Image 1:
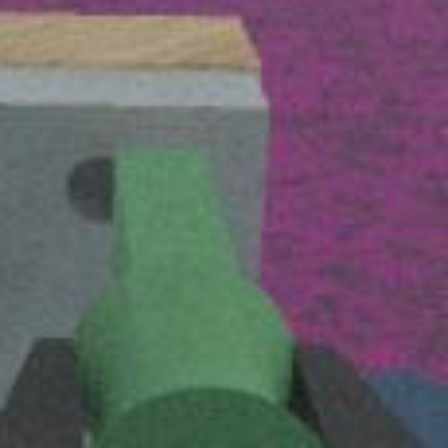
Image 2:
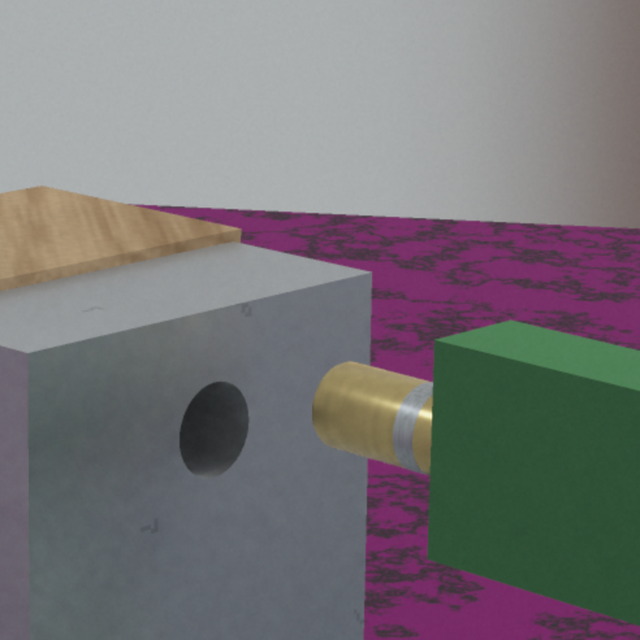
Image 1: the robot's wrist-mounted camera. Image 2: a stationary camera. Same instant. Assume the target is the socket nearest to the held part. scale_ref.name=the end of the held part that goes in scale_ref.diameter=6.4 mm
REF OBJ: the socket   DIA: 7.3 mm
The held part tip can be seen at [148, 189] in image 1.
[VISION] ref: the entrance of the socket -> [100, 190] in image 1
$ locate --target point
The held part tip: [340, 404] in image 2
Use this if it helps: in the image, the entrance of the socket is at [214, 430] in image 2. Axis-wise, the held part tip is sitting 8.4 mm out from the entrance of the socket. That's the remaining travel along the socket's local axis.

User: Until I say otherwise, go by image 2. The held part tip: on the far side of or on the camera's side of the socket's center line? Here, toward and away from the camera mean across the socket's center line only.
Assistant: far side
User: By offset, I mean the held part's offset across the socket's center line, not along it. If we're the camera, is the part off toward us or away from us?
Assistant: away from us
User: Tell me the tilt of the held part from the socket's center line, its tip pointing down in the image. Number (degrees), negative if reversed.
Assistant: 0
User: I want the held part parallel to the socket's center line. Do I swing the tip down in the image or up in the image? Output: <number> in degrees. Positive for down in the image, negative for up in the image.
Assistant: 0
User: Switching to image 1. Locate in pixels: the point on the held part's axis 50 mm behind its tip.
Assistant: [185, 399]
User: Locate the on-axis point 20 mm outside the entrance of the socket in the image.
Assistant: [108, 255]
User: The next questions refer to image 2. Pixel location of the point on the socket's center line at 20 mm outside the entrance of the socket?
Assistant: [421, 488]
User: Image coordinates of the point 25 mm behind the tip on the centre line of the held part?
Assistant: [615, 479]
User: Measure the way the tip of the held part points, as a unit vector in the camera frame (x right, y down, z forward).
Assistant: [-0.71, -0.19, 0.68]
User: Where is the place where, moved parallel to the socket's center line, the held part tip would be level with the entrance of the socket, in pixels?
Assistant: [256, 381]
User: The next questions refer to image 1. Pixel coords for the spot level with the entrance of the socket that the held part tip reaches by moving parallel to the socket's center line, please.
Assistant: [143, 165]
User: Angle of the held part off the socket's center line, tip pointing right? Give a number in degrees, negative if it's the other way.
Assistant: 1
